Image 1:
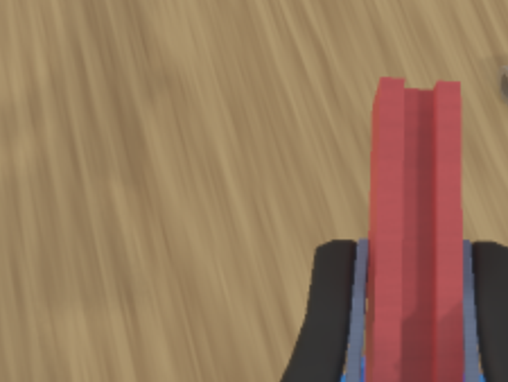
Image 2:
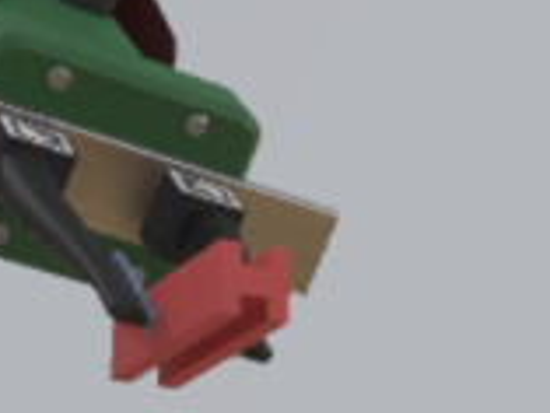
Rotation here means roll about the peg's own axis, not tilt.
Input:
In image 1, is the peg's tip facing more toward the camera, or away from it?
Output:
Away
